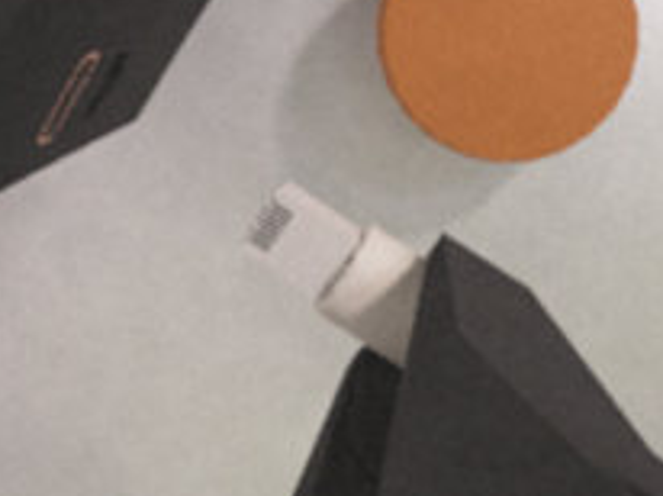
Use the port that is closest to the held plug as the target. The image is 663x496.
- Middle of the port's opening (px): (105, 85)
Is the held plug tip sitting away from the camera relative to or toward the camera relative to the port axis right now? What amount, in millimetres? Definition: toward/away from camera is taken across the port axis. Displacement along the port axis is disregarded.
Can't tell exactly from this view: probably between 6 mm toward and 6 mm away. I'd look again from closer, or from another side.
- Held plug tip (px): (262, 212)
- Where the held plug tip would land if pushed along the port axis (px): (93, 101)
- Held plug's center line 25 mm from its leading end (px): (393, 300)
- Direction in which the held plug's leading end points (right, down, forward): [-0.81, -0.56, -0.16]
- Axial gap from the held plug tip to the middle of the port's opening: 32 mm
